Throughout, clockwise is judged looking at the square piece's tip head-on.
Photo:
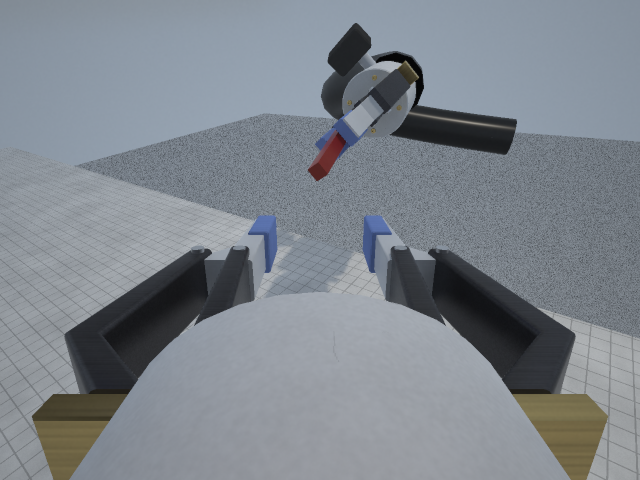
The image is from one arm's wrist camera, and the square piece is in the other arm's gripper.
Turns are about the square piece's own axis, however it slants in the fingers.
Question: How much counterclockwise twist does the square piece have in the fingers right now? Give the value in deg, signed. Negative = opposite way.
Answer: -7
